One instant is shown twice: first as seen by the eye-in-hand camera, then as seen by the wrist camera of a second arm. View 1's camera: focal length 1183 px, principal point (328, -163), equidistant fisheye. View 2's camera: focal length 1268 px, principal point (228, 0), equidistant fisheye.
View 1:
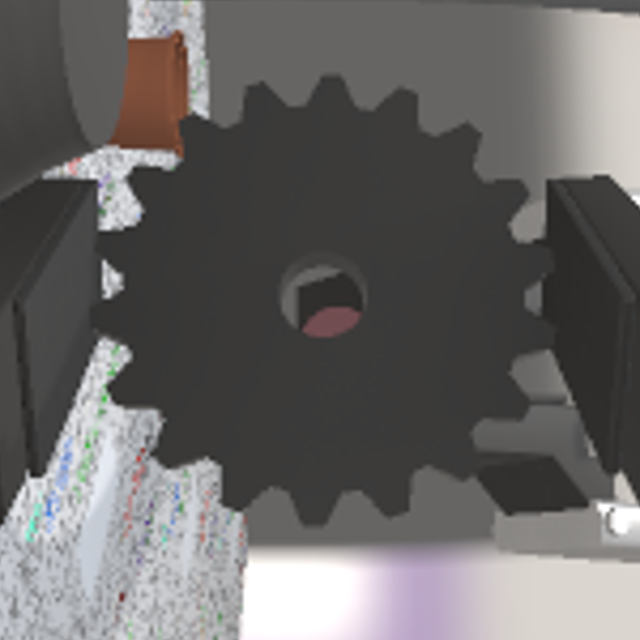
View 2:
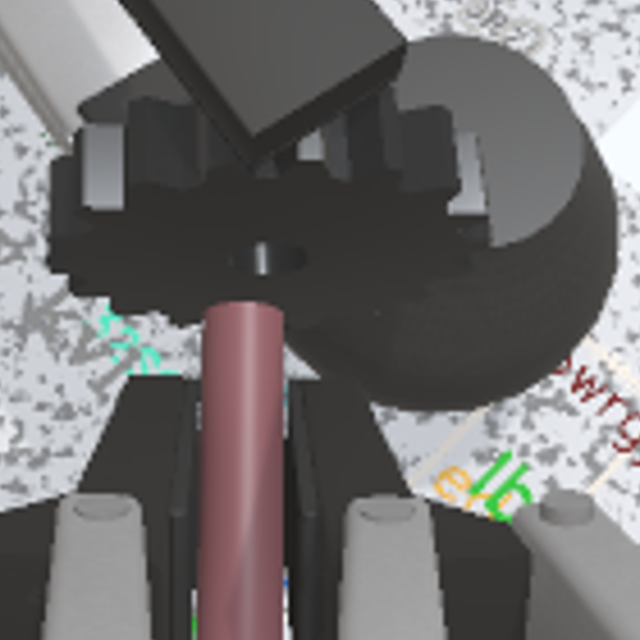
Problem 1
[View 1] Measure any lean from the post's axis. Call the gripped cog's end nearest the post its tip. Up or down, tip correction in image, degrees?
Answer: Down 3°

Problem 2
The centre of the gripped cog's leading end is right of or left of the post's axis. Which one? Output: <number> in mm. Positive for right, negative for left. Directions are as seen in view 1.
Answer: -2.2

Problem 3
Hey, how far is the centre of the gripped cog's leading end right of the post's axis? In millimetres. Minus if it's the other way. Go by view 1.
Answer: -2.2

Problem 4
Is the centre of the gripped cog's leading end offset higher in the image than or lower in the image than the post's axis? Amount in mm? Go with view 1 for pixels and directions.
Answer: Higher, 3.3 mm

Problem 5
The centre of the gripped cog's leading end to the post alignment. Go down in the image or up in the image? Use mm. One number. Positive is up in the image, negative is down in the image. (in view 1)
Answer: -3.3
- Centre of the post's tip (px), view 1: (338, 342)
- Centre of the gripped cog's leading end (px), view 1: (322, 306)
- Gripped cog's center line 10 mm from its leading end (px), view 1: (323, 295)
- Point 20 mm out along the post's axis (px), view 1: (341, 315)
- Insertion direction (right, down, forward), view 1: [-0.01, 0.55, 0.83]
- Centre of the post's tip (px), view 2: (243, 315)
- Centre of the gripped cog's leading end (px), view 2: (270, 260)
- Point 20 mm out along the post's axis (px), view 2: (244, 169)
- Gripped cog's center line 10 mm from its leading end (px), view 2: (266, 188)
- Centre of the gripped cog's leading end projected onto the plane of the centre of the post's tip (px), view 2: (270, 321)
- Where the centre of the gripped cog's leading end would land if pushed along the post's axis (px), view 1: (322, 318)
